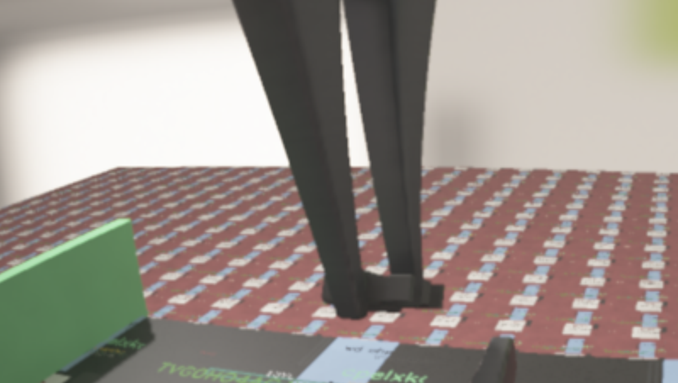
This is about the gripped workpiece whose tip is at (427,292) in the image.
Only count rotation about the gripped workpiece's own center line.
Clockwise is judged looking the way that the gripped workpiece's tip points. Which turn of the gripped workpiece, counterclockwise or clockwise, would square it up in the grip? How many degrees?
24° clockwise

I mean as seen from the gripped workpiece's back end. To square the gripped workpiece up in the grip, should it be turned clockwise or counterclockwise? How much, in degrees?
24° clockwise
